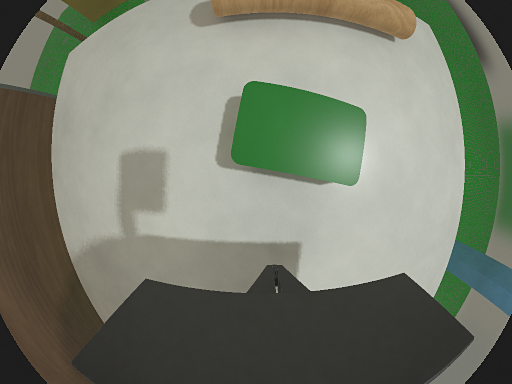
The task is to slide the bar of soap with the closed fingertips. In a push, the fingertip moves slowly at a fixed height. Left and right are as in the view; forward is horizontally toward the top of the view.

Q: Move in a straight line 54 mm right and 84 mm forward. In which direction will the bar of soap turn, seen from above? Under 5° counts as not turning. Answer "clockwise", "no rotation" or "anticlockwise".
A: anticlockwise
